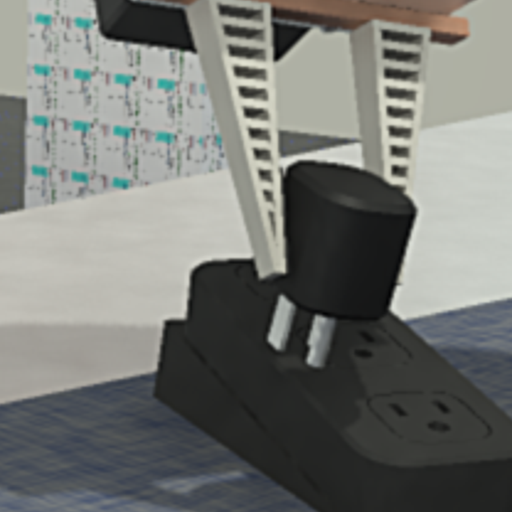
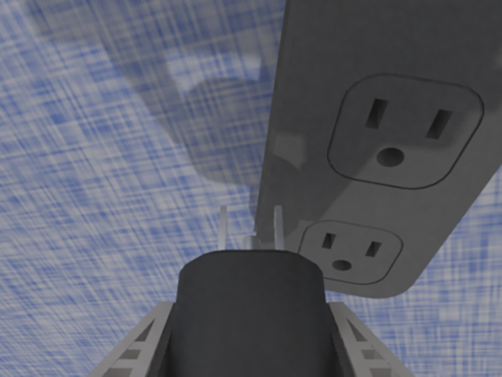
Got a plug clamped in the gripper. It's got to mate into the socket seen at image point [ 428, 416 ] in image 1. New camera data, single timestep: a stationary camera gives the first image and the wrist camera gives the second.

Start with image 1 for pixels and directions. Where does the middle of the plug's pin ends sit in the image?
(304, 356)
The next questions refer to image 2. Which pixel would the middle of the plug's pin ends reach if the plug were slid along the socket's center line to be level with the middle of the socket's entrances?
(257, 194)
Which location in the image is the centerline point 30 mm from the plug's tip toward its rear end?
(250, 346)
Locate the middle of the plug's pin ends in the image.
(250, 225)
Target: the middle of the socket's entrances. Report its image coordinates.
(346, 255)
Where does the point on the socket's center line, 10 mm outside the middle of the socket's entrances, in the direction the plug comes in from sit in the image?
(345, 285)
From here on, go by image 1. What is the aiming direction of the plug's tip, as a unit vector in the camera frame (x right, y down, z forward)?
[-0.24, 0.95, 0.19]
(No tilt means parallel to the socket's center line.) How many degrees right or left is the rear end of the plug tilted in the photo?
8° right.
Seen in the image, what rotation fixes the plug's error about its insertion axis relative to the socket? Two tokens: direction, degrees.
clockwise 4
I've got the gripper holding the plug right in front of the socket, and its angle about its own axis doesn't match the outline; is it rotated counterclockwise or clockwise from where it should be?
It's rotated 4° counterclockwise from where it should be.
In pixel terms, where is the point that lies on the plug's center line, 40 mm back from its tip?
(344, 215)
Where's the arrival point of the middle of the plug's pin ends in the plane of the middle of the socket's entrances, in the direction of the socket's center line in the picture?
(300, 392)
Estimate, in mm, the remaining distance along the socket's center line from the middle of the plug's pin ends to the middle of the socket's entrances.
10.4 mm
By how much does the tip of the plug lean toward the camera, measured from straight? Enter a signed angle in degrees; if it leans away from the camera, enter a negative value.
5°
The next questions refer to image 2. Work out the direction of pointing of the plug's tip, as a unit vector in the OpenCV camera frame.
[0.00, -0.75, 0.66]
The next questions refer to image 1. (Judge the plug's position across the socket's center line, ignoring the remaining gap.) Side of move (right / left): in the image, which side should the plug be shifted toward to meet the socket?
Right
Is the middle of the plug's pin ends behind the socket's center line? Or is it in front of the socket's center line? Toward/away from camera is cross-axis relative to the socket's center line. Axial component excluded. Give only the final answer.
Behind
